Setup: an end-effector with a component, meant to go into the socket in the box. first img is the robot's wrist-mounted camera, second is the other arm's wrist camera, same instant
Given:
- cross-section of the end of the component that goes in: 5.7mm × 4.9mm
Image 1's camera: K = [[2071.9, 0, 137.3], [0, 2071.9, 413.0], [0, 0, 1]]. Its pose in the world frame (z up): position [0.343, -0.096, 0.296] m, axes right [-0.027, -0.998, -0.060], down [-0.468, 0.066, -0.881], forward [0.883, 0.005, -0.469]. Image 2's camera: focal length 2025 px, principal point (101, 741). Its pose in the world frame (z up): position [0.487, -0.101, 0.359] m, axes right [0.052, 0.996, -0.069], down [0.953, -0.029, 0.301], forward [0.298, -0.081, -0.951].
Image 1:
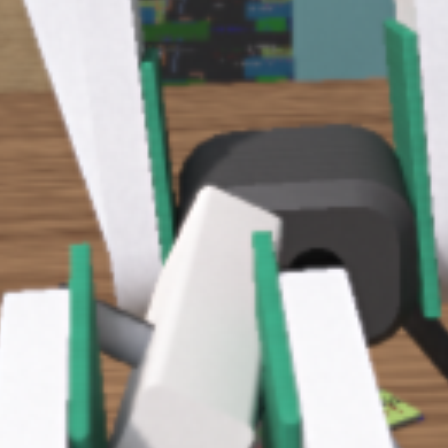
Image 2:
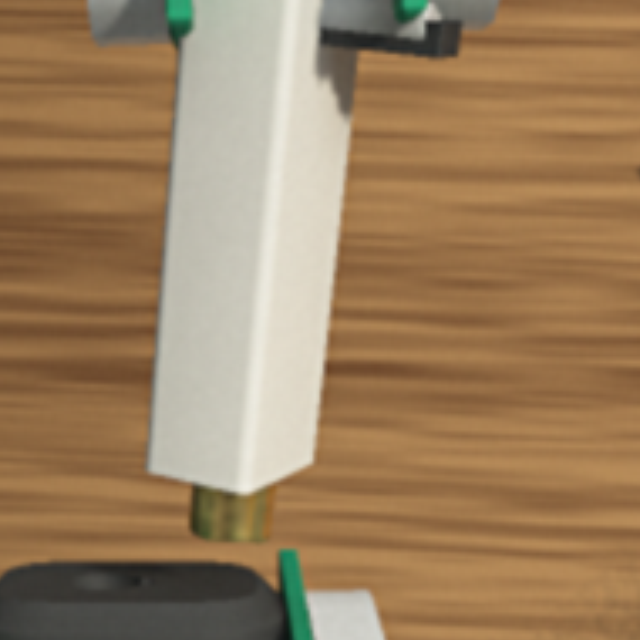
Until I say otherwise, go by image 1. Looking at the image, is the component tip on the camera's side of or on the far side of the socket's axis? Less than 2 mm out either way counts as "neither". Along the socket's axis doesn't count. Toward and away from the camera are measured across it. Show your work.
Image 1: tip at (223, 238), socket at (316, 274)
Image 2: tip at (223, 532), socket at (105, 581)
Let g be the gap along the axis, d the offset away from image 1's camera, and s the offset to the right in image 1
s ≈ -8.1 mm
In image 1 it looks -4.5 mm out along the axis: 0.43 g + 0.9 d + 0.04 s = -4.5
In image 2 it looks 3.3 mm out along the axis: 0.98 g + 0.21 d = 3.3
Solving: g = 4.9 mm, d = -7.0 mm
=> Camera's side

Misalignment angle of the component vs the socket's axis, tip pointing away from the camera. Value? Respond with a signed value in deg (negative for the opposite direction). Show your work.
Tip at (223, 238)
30 mm back along its center line: (197, 354)
If it were straight, that would be at (233, 396)
The difference has a component of 44.0 px towards the camera
At about 11.49 px/mm, that's 44.0 / 11.49 = 3.8 mm
Its rear end leans asin(3.8 / 30) = 7° that way, so its tip points away from the camera
=> 7

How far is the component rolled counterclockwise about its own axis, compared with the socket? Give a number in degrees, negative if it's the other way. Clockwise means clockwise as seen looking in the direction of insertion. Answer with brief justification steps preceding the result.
Across its tip, its midline runs from (194, 225) to (252, 251)
Matched to the socket, that would run from (192, 239) to (255, 237)
So it's rolled about 28° clockwise
=> -28

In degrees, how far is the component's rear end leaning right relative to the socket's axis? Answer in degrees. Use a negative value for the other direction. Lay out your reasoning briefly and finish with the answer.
Tip at (223, 238)
30 mm back along its center line: (197, 354)
If it were straight, that would be at (233, 396)
The difference has a component of 30.6 px left
At about 12.99 px/mm, that's 30.6 / 12.99 = 2.4 mm
Its rear end leans asin(2.4 / 30) = 5° that way, so its tip points right
=> -5
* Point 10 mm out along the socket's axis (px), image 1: (323, 322)
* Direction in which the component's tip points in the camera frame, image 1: [0.11, -0.37, 0.92]
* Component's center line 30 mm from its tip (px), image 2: (267, 72)
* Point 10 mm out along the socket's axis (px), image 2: (104, 443)
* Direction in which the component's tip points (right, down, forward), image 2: [-0.07, 0.91, 0.41]
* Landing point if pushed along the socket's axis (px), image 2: (223, 601)
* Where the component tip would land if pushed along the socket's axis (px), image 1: (222, 217)

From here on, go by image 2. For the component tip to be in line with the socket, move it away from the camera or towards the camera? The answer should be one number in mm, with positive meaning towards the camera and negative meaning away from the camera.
-6.6

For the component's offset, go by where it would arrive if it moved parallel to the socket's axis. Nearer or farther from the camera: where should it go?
farther
